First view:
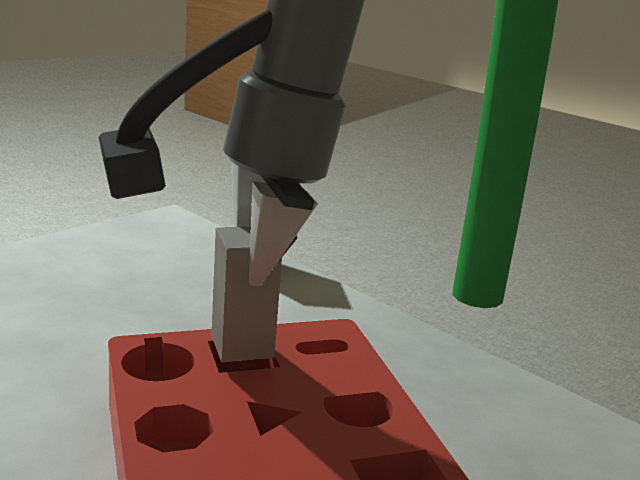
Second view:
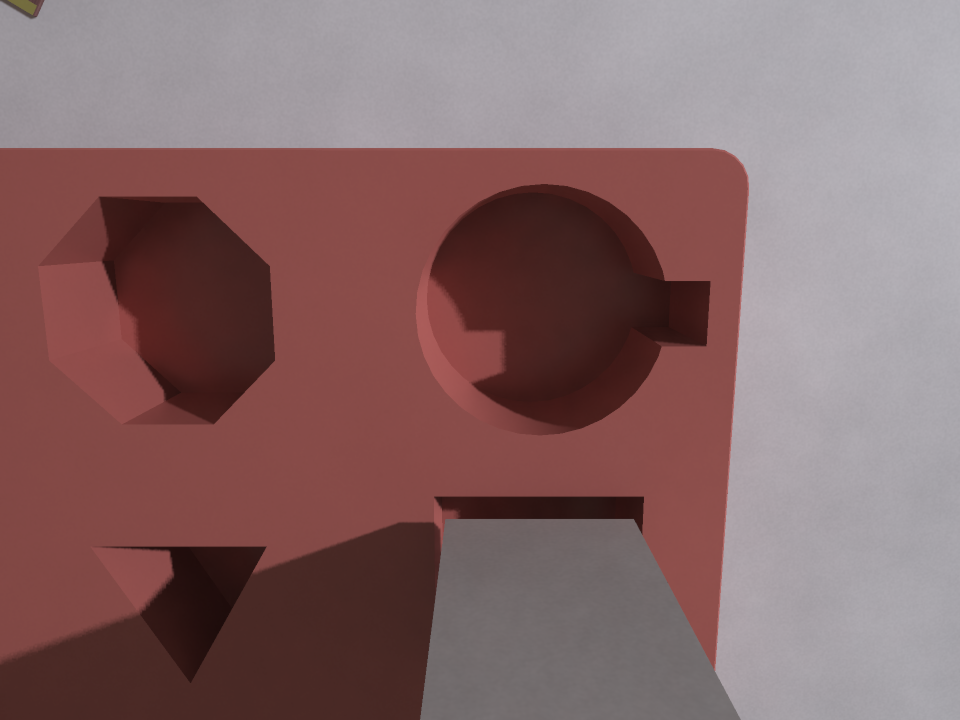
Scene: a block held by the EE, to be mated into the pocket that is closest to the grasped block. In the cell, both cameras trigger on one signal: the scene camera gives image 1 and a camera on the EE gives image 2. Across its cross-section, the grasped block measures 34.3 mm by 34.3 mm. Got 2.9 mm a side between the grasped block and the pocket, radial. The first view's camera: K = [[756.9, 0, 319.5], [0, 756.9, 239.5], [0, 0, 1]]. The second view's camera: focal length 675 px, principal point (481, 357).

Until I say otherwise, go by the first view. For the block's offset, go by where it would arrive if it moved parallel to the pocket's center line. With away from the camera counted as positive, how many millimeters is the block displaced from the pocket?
-0.6 mm
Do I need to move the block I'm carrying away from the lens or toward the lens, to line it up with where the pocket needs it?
I need to move it away from the lens.
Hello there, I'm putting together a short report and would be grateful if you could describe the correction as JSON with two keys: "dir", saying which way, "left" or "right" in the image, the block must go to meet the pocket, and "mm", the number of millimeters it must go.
{"dir": "right", "mm": 0.9}
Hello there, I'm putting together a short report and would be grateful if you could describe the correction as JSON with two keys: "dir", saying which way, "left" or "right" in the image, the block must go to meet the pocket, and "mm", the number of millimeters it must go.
{"dir": "right", "mm": 0.9}
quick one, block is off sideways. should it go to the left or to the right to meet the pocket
to the right
